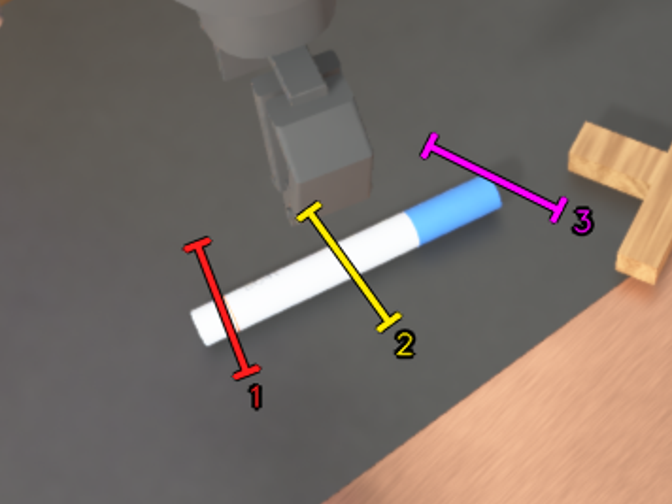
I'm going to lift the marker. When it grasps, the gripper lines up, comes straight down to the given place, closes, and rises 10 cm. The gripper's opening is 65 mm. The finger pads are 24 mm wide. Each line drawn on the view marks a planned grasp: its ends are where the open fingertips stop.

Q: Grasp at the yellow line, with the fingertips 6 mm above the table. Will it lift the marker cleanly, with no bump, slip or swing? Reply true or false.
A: true
